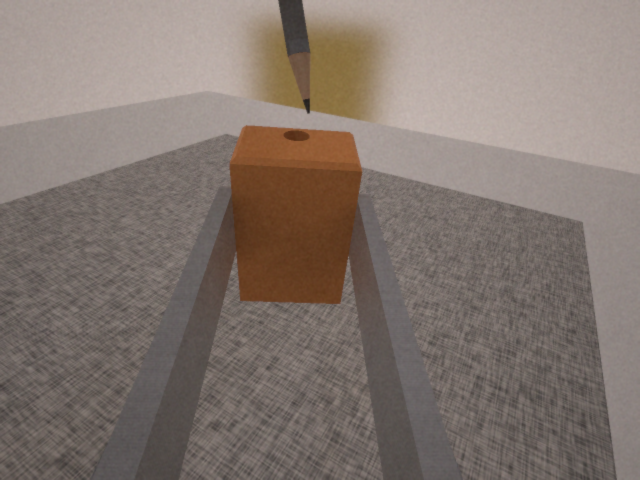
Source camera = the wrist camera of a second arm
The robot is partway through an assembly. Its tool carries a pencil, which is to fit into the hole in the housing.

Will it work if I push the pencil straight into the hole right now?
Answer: Not yet. Tilt the pencil's tail end 13° to the right and 25° nearer to the camera, pivoting on its leading end. Shift the pencil 3.6 mm to the left. Then push it straight in.
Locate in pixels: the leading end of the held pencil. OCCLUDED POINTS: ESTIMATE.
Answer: [308, 113]
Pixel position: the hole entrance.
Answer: [296, 135]
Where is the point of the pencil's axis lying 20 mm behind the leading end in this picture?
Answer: [297, 47]
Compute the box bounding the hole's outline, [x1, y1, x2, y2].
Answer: [283, 130, 309, 141]
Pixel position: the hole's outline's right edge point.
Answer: [309, 136]
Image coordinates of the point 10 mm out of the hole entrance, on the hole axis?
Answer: [297, 105]
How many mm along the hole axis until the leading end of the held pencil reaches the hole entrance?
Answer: 7.6 mm
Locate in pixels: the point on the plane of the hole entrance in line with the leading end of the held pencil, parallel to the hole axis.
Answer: [307, 135]
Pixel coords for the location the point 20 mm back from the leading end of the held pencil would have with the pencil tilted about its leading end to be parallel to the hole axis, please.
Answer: [312, 45]
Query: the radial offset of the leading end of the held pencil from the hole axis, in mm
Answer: 3.6 mm
